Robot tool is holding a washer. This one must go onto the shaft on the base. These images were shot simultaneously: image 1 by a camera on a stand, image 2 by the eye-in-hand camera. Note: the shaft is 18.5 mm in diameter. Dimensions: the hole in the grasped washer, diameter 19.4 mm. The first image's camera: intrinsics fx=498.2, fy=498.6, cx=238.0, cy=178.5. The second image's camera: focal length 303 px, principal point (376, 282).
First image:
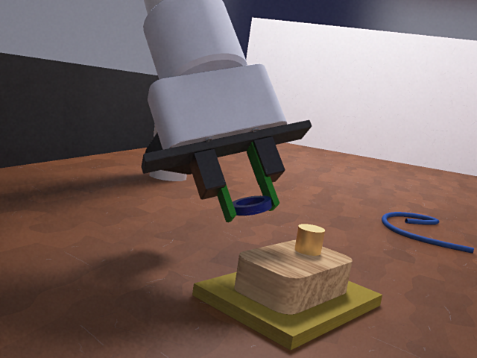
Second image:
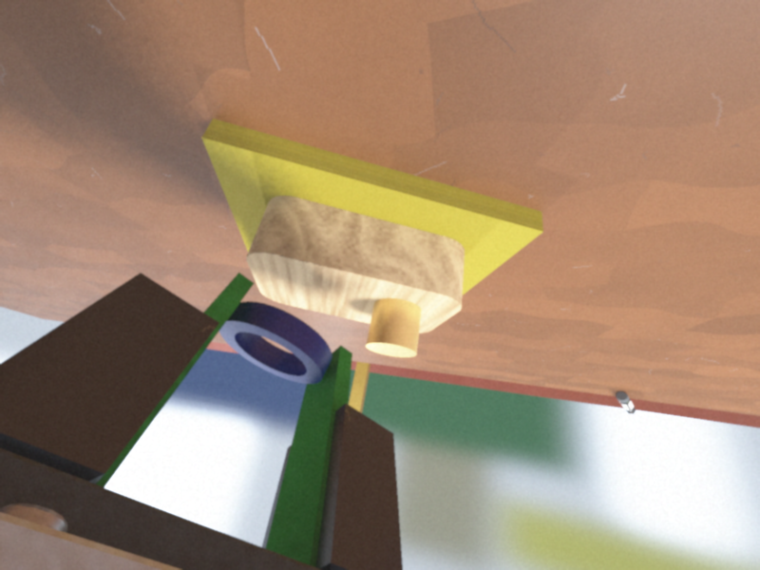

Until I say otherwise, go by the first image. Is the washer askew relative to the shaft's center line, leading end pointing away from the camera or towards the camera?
away

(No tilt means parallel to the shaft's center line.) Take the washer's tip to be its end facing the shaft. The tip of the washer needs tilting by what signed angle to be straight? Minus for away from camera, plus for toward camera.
+3°

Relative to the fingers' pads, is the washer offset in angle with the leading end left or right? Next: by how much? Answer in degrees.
Hard to tell from this view: somewhere between 4° left and 25° right. A closer look or another angle would help.

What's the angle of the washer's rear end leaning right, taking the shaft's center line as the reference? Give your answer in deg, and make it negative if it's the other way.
-17

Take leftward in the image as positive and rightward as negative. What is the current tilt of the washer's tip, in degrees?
-17°

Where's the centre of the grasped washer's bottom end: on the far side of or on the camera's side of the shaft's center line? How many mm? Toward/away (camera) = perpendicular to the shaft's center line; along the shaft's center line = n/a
12 mm to the camera's side

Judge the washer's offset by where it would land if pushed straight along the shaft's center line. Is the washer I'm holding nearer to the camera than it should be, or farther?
It's nearer than it should be.
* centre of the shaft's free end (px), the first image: (311, 228)
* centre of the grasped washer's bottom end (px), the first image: (251, 209)
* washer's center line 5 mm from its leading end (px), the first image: (250, 202)
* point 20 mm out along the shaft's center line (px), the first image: (316, 200)
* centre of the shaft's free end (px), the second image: (391, 350)
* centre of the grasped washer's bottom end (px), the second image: (283, 335)
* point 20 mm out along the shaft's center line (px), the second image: (381, 409)
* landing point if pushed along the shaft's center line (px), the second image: (292, 304)
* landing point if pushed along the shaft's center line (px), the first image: (249, 221)

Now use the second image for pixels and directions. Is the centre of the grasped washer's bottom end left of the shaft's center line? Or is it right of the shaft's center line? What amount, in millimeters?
33 mm left

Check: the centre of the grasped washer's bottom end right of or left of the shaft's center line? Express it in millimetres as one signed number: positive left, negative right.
+33

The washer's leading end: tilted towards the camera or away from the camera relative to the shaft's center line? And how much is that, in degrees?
13° away

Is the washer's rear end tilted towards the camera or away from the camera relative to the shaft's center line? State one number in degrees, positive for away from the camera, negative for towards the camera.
-13

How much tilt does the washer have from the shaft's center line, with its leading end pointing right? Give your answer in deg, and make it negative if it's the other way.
+12

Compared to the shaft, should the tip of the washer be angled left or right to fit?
Left.
